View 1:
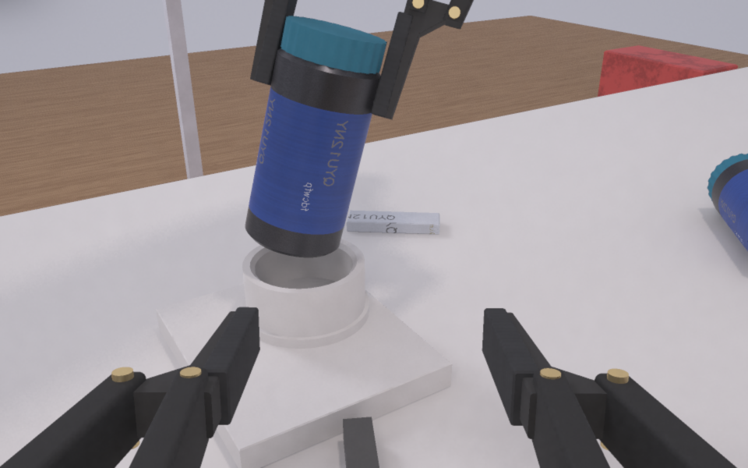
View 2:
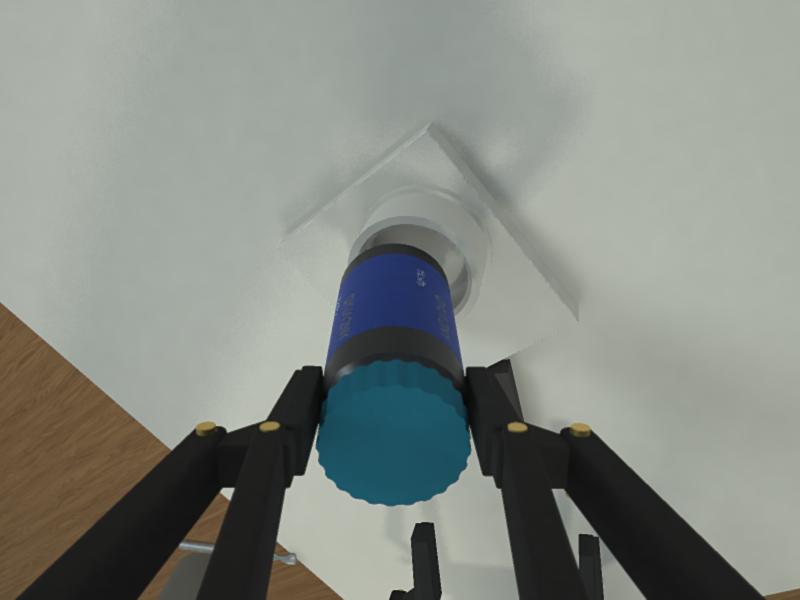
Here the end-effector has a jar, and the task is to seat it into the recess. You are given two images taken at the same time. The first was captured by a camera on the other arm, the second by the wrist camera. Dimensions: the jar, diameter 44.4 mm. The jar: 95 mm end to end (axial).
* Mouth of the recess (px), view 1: [303, 261]
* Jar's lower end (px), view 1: [292, 237]
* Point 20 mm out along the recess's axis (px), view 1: [301, 222]
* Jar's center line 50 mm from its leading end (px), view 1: [314, 134]
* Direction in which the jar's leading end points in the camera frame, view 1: [-0.24, 0.89, 0.38]
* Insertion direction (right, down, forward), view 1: [0.00, 0.89, 0.45]
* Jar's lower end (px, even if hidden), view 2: [394, 292]
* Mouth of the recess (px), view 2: [412, 278]
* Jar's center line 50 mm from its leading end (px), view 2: [394, 358]
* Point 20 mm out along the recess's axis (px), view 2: [401, 303]
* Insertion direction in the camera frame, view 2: [0.23, -0.53, 0.82]
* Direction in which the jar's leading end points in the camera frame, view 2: [-0.01, -0.46, 0.89]
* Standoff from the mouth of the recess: 12 mm
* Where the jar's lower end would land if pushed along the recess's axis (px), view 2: [401, 276]
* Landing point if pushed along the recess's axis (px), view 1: [293, 260]

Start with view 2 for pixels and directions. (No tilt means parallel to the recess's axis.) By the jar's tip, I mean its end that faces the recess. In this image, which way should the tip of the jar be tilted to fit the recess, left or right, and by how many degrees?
Right, 11 degrees

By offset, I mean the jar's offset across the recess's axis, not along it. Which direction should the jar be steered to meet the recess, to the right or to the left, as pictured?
It should be steered to the right.

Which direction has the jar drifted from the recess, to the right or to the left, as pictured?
It has drifted to the left.

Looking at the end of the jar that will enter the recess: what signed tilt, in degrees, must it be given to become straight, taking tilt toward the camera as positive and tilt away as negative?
10°

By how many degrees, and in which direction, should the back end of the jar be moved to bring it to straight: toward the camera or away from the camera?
10°, away from the camera
